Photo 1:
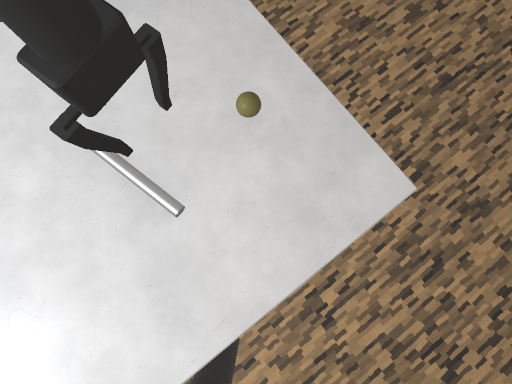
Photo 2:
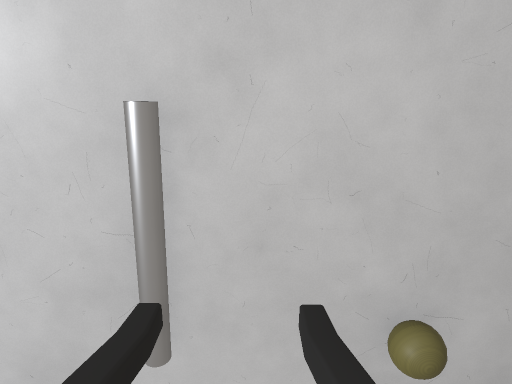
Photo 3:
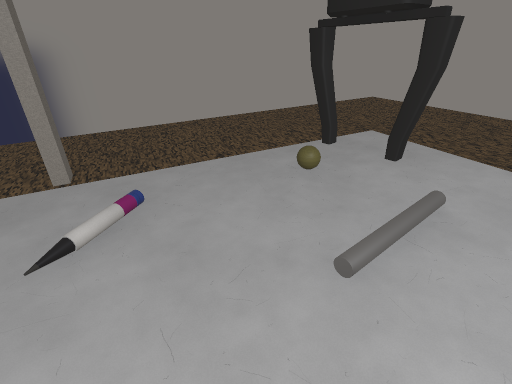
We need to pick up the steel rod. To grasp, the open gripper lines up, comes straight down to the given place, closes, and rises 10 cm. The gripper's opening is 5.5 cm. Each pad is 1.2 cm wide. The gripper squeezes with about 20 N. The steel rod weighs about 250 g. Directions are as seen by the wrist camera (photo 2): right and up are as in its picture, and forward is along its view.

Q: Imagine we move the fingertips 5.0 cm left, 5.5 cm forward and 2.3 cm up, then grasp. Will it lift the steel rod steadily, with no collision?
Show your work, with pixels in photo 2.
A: Open fingertips: (101, 238) and (197, 239)
Their height above the table: 0.6 cm
Way in: clear.
The fingers overlap it by 1.1 cm from their tips.
Width at the pads: 1.5 cm
Once gripped, the pads press on it head-on.
Weight: about 250 g
Center of mass: (150, 243), 0.2 cm horizontally from the middle of where it's gripped
The pads can hold that.
Answer: Yes

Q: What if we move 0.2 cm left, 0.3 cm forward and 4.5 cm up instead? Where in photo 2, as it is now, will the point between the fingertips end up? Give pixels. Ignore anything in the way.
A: (225, 205)

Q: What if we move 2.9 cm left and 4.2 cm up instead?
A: (159, 212)

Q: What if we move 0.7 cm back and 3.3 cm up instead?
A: (229, 235)
